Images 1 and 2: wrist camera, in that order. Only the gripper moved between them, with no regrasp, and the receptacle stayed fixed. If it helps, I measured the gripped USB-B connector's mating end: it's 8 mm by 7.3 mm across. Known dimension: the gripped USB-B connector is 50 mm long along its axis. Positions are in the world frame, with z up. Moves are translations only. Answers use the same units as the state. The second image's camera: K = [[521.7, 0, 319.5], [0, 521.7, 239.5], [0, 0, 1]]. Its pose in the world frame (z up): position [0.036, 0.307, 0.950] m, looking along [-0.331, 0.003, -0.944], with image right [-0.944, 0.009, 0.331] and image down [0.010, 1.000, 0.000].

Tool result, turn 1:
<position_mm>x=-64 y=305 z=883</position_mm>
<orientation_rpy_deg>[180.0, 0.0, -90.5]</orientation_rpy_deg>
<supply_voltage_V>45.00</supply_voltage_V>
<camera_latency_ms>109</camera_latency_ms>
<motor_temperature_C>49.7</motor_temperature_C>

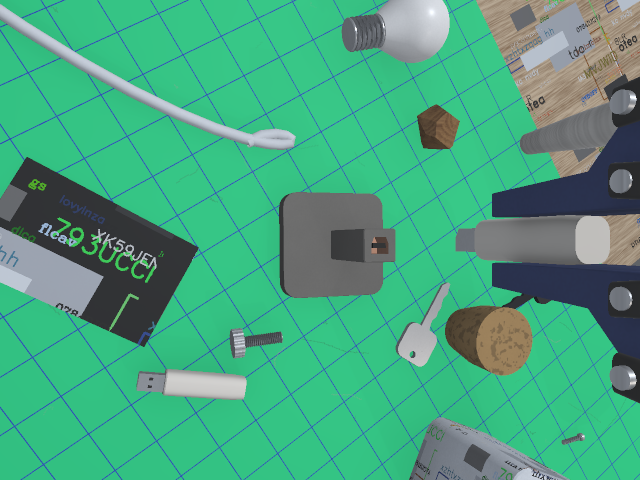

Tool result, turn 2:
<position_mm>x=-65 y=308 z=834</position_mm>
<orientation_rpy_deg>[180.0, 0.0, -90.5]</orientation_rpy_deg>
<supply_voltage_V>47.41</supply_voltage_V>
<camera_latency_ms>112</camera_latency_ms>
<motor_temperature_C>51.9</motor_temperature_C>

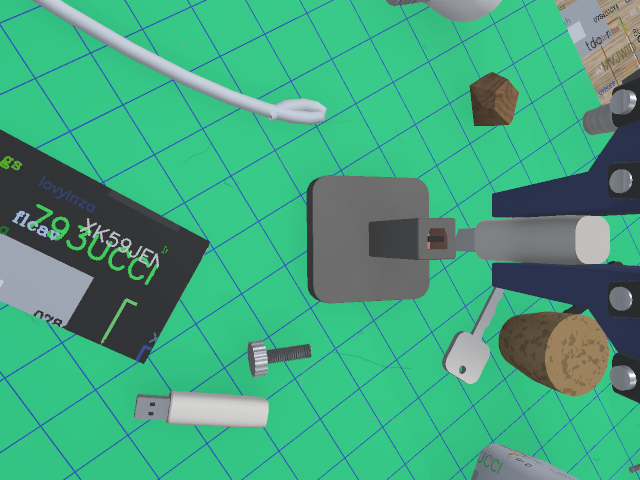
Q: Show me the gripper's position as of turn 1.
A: x=-64 y=305 z=883
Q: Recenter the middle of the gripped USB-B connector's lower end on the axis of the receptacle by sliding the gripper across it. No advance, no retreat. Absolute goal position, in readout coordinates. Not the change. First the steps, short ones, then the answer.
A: Now at x=-65 y=308 z=834
Move by x=-2 y=0 z=0
x: -65 - 2 = -67
y: 308 + 0 = 308
z: 834 + 0 = 834
Final answer: x=-67 y=308 z=834
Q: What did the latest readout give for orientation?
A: [180.0, 0.0, -90.5]
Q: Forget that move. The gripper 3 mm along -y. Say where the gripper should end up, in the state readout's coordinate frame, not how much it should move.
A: x=-65 y=305 z=834
